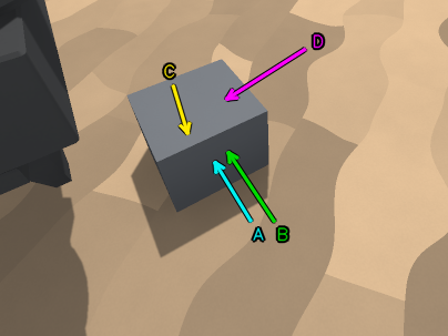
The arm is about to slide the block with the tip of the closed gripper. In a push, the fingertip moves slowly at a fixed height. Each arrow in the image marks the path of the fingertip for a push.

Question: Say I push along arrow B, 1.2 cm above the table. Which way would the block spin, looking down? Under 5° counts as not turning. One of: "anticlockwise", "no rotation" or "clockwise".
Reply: anticlockwise
